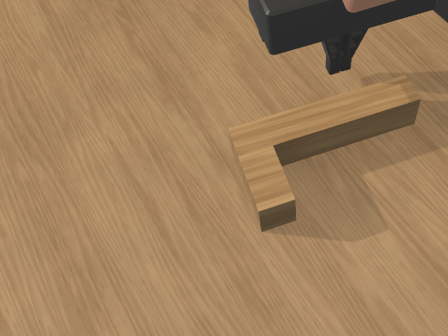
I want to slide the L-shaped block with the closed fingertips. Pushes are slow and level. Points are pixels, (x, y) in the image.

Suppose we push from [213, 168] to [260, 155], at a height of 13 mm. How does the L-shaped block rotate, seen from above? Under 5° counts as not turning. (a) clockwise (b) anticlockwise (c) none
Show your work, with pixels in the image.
In the image, it goes mostly right.
The center of mass is at [311, 140].
The push's line passes through the center of mass.
Pushing right, through the center of mass, slides it with almost no turn.
Answer: c
